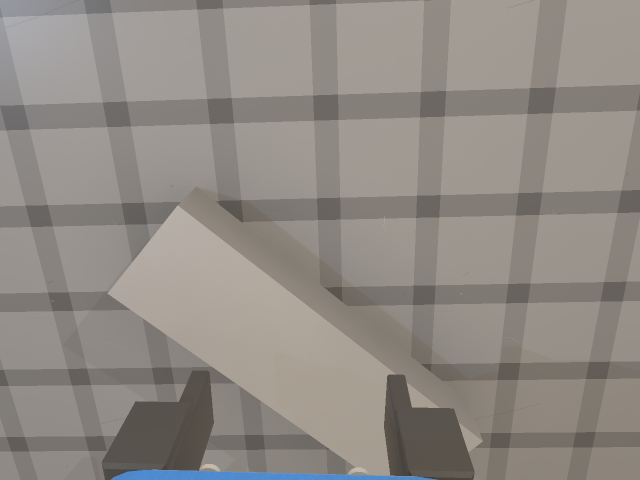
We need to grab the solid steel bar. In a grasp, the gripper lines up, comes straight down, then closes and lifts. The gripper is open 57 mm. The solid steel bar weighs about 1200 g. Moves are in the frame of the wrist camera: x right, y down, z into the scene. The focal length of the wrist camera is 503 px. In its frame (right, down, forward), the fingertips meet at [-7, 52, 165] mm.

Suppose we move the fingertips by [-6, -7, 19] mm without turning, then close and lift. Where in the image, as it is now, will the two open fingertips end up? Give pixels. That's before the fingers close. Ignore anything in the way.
[205, 363] and [361, 367]

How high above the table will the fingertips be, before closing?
30 mm

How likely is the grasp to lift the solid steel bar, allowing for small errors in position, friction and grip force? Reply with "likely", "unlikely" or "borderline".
unlikely
